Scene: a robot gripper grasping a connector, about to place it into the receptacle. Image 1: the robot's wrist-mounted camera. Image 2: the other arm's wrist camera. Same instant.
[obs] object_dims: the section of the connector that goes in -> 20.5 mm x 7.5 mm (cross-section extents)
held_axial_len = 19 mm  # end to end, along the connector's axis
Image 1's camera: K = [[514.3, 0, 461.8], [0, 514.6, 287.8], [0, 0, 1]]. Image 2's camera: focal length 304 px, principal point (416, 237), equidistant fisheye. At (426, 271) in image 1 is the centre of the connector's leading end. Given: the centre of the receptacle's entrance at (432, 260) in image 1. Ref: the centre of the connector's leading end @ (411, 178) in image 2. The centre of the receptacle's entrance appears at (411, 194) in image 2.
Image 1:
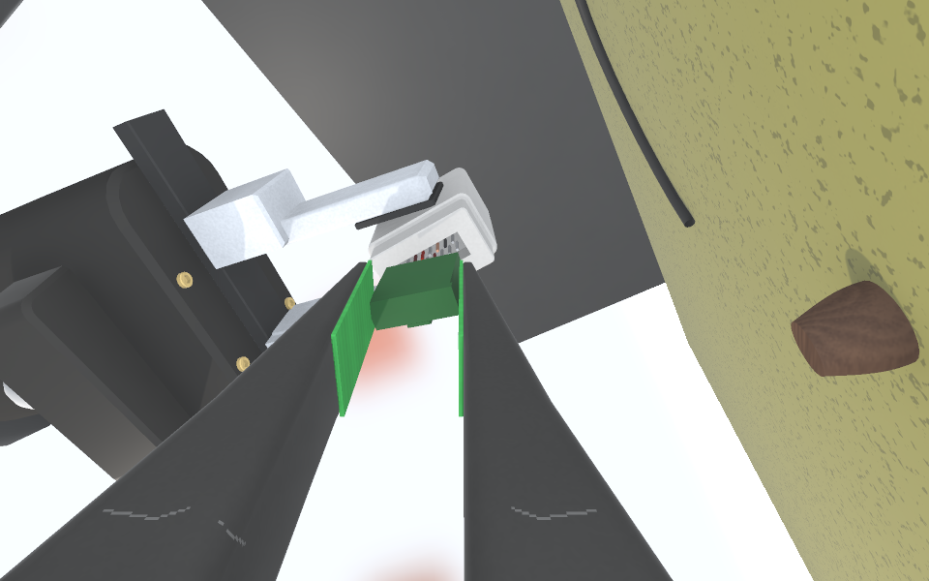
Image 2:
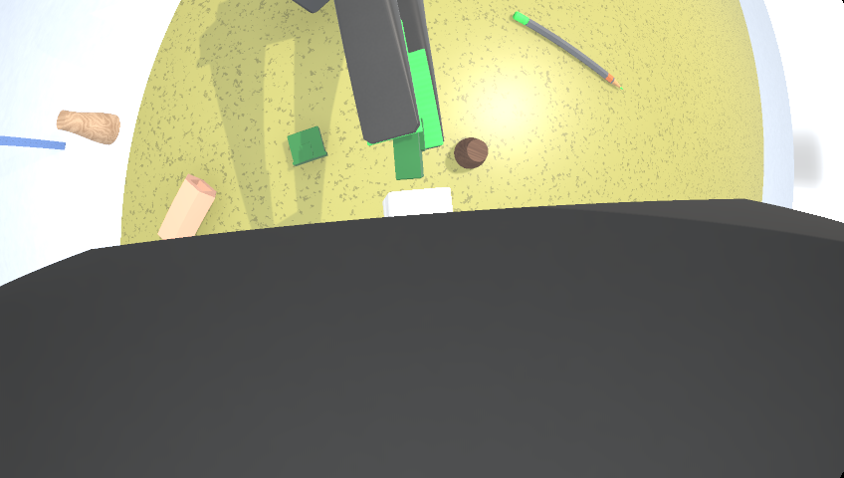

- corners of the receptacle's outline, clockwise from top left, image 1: (393, 267), (457, 231), (471, 254), (408, 288)
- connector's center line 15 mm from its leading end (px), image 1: (415, 300)
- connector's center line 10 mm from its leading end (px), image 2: (409, 148)
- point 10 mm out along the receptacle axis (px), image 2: (408, 165)
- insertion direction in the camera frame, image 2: [0.10, 0.99, 0.06]
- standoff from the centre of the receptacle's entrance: 5 mm
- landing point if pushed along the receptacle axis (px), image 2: (413, 193)
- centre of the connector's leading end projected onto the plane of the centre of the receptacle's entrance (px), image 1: (426, 263)
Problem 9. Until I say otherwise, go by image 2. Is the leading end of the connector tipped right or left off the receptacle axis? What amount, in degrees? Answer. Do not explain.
left, 2°
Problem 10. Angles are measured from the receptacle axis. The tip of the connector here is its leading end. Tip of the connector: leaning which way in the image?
Left
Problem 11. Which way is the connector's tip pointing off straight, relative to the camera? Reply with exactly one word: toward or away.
away
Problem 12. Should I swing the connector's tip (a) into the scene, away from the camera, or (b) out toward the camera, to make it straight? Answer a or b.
b
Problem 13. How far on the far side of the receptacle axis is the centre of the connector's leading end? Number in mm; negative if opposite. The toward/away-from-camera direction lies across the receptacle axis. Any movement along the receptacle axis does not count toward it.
-2
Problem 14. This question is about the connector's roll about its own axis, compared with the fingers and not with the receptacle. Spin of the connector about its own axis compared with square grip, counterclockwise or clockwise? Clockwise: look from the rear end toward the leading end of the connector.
counterclockwise
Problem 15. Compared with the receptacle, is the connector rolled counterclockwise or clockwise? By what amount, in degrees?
clockwise, 14°
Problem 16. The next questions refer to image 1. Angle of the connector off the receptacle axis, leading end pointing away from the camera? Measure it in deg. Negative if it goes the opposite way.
-5
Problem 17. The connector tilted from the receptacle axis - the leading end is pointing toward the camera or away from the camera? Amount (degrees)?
toward, 5°
